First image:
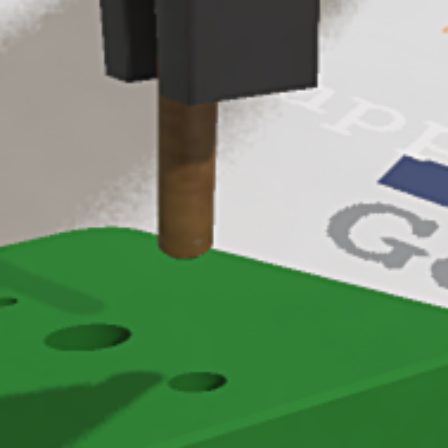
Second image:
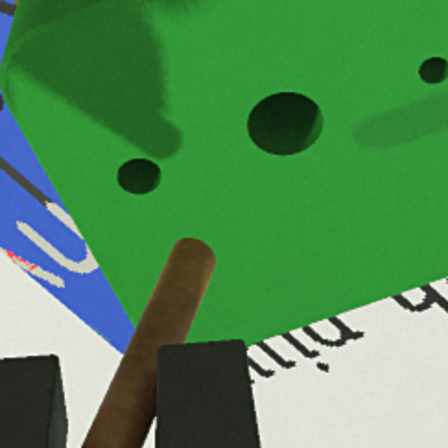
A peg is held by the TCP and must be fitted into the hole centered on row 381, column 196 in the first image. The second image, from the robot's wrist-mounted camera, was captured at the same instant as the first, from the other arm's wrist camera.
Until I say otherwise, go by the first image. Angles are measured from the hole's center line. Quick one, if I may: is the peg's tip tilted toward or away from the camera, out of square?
Away

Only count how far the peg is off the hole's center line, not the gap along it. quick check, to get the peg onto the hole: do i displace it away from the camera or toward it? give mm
toward the camera, 7.3 mm

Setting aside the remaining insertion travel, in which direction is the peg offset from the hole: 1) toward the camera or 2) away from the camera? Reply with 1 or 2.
2

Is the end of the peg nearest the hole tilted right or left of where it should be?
left

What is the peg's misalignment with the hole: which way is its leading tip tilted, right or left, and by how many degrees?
Left, 3 degrees

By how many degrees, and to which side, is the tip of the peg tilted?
3° to the left
